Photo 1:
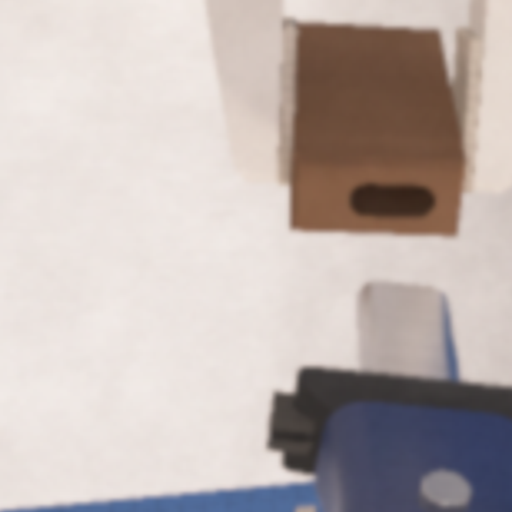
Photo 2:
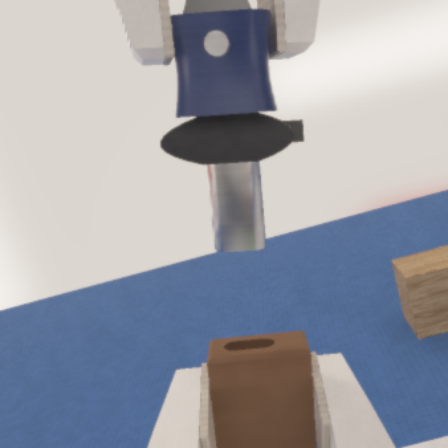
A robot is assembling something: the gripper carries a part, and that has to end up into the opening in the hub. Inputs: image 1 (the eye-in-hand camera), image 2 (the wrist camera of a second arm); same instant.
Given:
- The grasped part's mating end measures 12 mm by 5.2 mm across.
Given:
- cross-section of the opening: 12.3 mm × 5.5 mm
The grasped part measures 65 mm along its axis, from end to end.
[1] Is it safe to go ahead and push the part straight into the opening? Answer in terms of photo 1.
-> Not yet. Roll the part 6° counterclockwise, as seen from its rear end. Then slide it straight in.

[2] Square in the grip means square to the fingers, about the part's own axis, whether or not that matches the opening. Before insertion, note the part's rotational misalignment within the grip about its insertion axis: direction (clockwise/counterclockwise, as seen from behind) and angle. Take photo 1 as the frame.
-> Clockwise, 15°

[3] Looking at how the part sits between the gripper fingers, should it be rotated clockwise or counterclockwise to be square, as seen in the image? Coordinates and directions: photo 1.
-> Counterclockwise

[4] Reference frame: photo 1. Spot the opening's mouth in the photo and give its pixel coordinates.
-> (392, 201)

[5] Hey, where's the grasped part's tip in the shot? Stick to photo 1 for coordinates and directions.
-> (402, 299)

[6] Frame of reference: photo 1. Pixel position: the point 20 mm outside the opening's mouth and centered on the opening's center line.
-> (400, 281)

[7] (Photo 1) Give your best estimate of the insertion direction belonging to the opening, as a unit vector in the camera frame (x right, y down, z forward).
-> [-0.11, -0.51, 0.85]

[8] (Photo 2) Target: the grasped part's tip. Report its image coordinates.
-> (240, 248)

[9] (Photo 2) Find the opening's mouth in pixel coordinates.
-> (249, 344)

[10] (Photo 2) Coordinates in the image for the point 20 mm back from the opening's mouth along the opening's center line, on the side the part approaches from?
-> (242, 265)

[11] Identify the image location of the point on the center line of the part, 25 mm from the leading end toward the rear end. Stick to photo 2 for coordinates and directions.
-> (230, 138)

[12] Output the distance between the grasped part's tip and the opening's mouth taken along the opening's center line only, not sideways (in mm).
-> 24.2

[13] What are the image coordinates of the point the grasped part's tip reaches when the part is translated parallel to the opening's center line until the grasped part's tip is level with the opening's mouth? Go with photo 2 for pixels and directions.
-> (249, 344)

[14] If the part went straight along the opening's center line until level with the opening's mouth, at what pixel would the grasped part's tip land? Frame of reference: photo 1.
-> (392, 200)

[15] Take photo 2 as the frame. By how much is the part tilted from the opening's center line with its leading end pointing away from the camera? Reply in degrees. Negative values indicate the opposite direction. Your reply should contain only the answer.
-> 0
